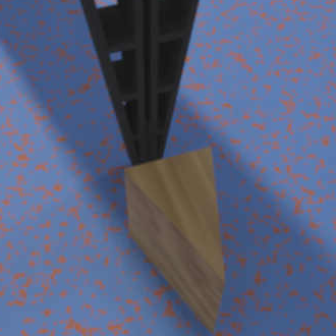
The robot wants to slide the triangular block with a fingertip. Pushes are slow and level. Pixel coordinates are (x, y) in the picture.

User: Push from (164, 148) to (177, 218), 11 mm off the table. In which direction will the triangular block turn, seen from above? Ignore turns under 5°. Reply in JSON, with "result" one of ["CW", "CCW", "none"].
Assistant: {"result": "none"}

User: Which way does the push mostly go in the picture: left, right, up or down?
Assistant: down
